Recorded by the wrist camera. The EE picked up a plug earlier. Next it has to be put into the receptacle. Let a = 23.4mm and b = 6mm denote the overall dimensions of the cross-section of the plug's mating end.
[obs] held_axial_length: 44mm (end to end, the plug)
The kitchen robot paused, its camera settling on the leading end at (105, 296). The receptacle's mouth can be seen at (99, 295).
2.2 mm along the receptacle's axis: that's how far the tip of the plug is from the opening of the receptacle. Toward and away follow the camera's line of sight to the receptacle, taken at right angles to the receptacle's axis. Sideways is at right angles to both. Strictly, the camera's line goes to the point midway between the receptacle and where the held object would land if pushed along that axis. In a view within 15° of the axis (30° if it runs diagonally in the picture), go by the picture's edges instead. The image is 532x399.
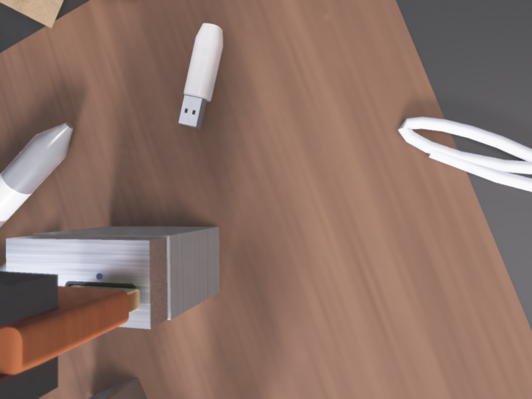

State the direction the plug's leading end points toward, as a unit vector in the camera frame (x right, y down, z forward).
[0.27, 0.00, 0.96]
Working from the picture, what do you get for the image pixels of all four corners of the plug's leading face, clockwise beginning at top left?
(73, 284), (139, 289), (139, 309), (73, 304)
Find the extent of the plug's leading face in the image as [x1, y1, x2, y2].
[73, 284, 139, 309]
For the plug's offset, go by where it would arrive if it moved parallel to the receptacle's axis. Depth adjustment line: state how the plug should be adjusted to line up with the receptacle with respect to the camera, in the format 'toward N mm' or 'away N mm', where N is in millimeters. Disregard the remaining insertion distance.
away 3.6 mm
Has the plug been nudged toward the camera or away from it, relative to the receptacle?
Toward it
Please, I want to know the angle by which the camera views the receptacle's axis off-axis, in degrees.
39
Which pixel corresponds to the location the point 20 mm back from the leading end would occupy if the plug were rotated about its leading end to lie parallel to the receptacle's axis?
(56, 314)
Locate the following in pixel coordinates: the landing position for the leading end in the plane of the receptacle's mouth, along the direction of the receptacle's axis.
(110, 295)
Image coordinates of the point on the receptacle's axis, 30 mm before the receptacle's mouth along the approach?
(19, 323)
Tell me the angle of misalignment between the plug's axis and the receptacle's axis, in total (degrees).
0
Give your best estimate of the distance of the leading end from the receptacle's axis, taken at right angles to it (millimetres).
3.7
